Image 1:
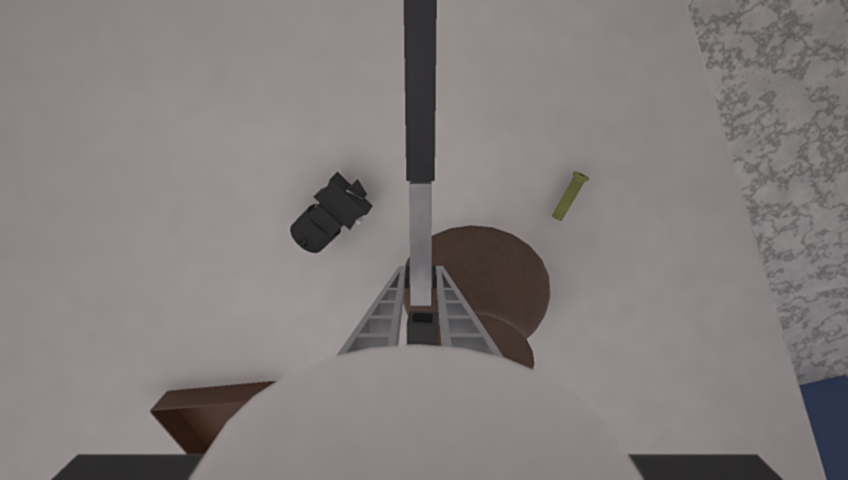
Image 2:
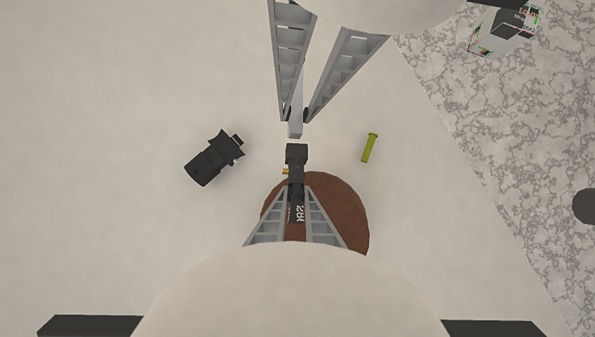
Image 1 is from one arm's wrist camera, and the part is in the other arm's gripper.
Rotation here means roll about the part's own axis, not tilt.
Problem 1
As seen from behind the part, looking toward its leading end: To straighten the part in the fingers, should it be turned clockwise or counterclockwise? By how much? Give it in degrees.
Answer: counterclockwise, 6°
